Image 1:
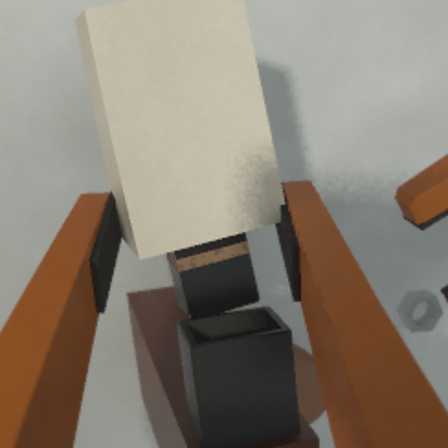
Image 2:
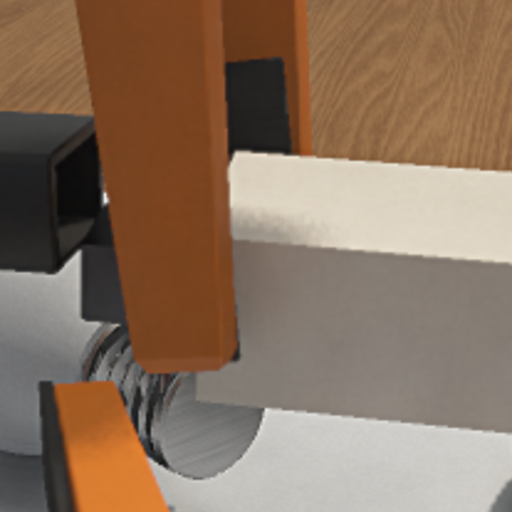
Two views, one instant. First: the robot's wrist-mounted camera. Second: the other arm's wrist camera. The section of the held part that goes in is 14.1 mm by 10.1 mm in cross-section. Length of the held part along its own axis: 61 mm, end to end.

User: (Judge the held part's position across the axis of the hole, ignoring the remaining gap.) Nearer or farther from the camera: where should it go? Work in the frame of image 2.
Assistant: nearer
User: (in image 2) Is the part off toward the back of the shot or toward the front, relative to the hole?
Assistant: Toward the back
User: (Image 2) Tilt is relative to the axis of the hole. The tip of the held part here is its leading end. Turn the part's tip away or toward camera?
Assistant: away
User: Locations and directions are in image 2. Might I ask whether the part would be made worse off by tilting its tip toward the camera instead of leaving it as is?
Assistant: Yes
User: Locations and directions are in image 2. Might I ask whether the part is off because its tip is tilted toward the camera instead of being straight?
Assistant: Yes
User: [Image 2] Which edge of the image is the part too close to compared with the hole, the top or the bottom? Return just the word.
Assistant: bottom
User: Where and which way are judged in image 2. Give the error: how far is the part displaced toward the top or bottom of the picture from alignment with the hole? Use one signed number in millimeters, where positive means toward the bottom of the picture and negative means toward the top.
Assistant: +8 mm
